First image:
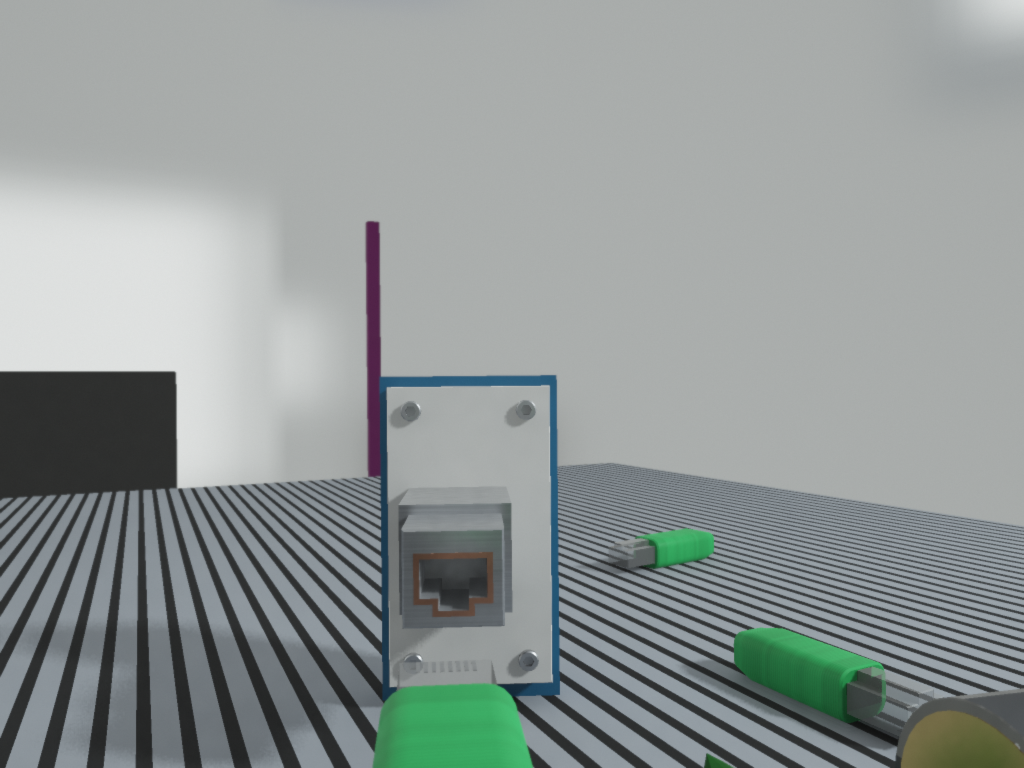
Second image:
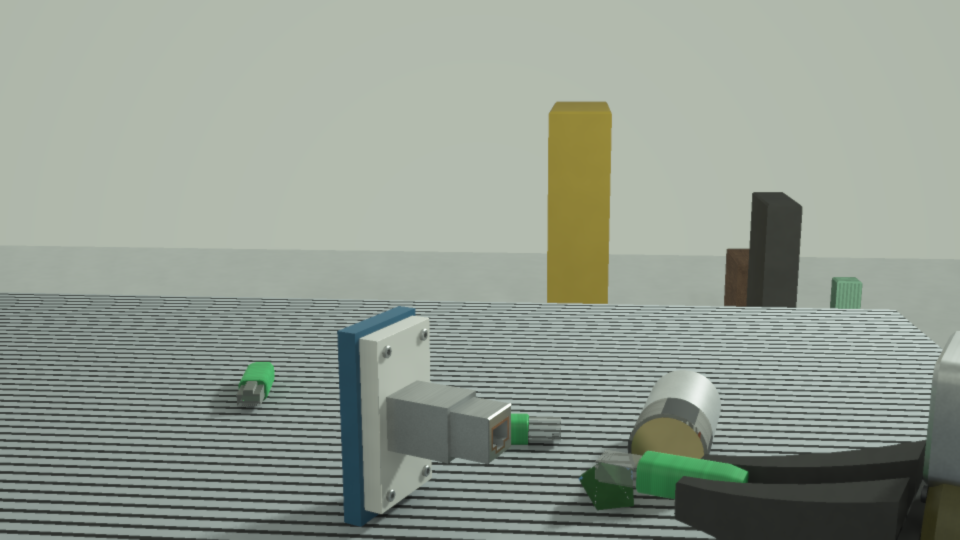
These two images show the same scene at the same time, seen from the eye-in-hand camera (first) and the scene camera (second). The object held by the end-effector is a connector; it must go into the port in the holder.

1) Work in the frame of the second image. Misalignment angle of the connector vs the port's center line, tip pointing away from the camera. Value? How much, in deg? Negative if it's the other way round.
-3.1
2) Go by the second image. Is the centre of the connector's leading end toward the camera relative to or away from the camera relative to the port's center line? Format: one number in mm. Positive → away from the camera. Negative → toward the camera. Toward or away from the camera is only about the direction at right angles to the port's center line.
2
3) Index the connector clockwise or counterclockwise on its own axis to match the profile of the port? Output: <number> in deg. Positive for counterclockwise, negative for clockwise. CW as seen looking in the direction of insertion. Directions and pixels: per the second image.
0.6
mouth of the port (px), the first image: x=453, y=578
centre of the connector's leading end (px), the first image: x=445, y=686
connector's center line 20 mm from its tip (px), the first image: x=449, y=759
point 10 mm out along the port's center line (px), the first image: x=451, y=593
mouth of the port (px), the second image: x=500, y=433
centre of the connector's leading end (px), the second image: x=600, y=464
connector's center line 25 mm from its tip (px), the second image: x=670, y=476
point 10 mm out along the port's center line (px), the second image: x=524, y=438
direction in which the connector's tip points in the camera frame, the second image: [-0.91, -0.09, 0.41]
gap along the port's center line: 39 mm
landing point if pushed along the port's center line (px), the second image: x=500, y=444
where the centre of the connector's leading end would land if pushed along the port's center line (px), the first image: x=454, y=602
